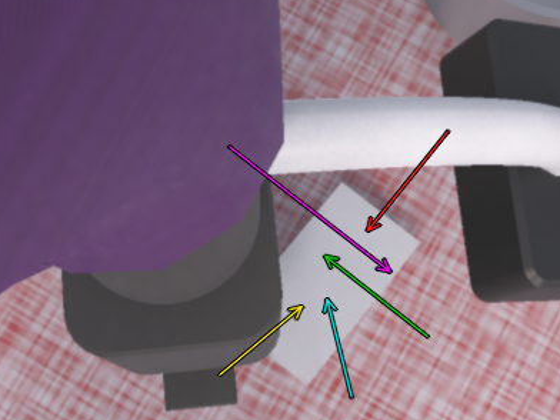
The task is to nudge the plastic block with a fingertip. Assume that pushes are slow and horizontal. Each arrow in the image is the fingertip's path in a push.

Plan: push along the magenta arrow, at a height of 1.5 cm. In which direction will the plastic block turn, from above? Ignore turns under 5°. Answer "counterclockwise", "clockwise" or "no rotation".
clockwise

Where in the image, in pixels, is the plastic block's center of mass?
(324, 285)

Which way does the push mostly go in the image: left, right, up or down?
right
